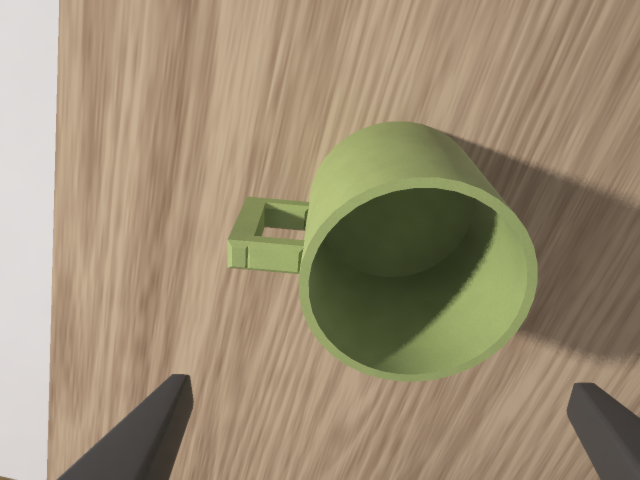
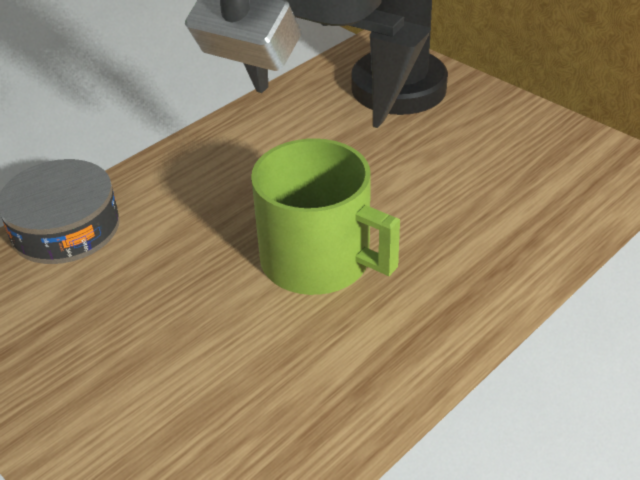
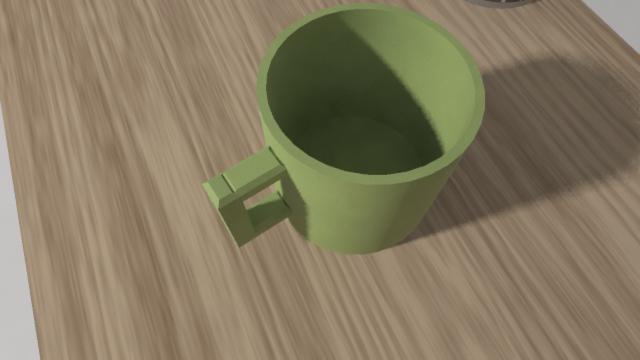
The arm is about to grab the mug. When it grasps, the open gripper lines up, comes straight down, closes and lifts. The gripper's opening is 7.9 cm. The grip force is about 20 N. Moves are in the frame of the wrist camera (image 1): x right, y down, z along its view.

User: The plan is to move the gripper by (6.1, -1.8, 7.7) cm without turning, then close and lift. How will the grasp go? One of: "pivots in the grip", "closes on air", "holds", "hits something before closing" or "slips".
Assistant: holds

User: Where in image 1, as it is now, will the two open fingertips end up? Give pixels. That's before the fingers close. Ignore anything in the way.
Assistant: (413, 276) and (634, 279)
